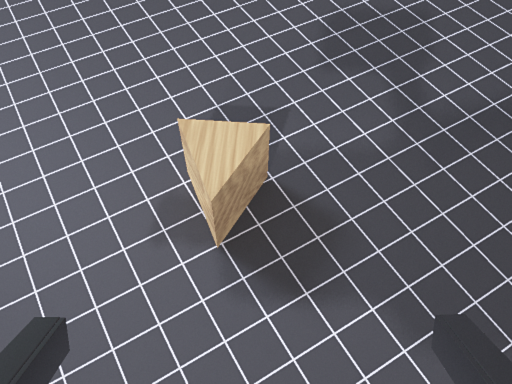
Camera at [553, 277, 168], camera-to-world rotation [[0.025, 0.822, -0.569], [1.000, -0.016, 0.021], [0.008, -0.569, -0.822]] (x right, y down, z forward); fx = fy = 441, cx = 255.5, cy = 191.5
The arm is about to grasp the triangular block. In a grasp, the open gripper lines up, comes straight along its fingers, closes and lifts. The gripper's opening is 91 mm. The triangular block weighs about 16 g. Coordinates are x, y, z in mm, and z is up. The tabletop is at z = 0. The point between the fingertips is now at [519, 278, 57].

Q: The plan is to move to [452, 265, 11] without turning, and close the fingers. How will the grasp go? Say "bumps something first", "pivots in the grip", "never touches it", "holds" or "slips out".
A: holds
